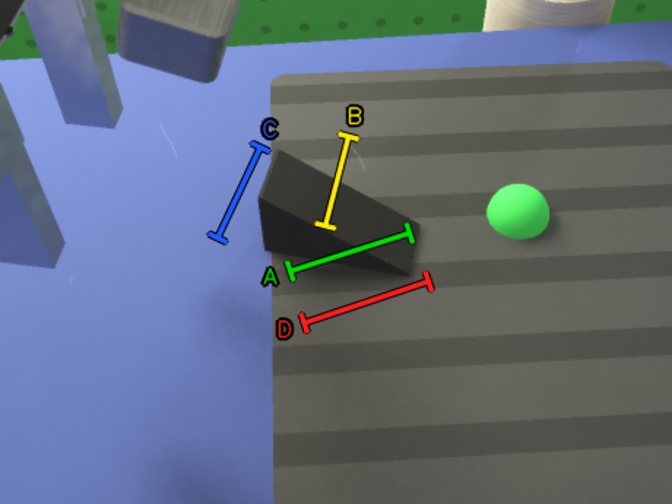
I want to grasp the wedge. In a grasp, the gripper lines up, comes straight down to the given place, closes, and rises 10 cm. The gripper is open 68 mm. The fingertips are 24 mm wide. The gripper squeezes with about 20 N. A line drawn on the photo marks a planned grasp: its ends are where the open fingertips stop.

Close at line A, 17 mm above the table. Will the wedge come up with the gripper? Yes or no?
No
